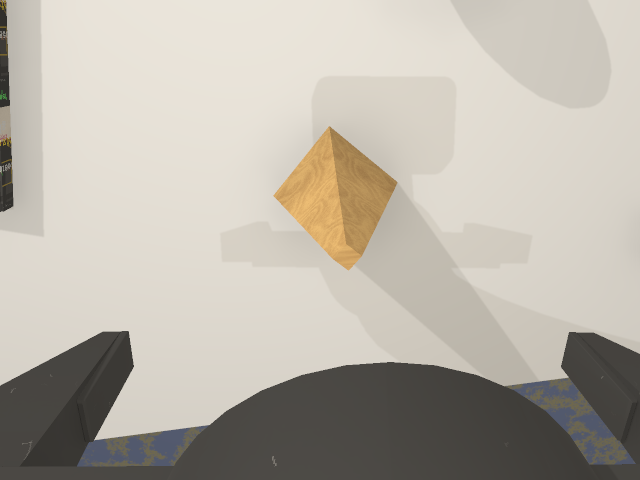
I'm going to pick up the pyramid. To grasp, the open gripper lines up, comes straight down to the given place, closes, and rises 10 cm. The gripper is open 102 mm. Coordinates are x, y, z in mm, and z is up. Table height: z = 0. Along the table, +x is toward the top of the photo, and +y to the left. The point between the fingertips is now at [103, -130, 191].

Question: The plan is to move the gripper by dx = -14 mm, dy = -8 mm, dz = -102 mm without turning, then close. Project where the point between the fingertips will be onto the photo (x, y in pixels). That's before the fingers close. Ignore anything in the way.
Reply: [350, 243]

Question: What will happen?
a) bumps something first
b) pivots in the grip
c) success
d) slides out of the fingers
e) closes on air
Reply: c

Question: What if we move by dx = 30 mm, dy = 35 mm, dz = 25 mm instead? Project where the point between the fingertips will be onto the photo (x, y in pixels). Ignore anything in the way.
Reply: [153, 282]

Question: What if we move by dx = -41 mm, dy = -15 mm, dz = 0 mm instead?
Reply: [403, 477]
